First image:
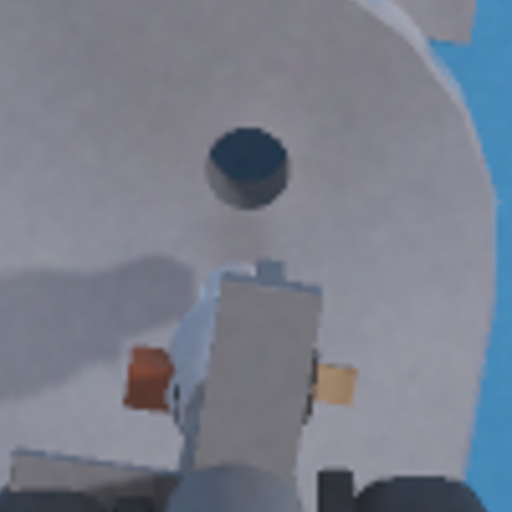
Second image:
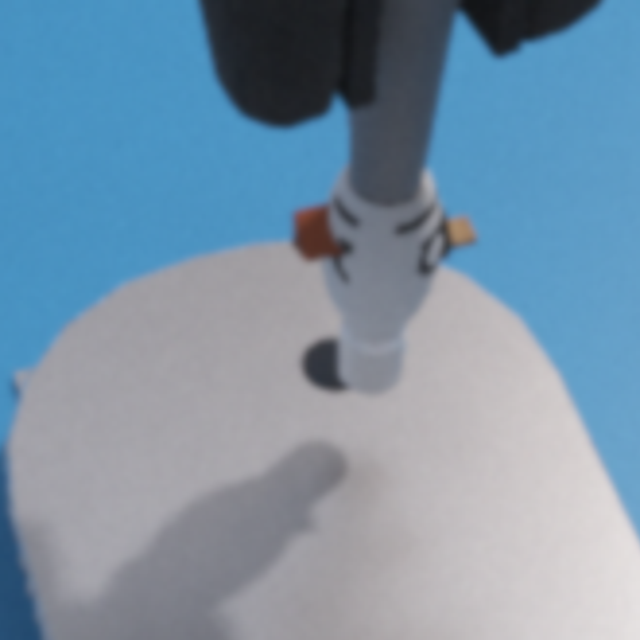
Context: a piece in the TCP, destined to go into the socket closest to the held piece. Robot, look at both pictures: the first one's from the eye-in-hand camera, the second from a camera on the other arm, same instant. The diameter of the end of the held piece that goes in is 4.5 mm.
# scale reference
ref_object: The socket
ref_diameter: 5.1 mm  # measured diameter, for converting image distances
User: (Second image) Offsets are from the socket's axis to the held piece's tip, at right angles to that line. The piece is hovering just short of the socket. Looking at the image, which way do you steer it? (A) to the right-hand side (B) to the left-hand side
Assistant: B
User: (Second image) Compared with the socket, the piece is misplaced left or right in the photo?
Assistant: Right
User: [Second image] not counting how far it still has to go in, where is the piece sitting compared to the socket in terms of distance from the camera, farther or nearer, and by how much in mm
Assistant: nearer, 5.4 mm
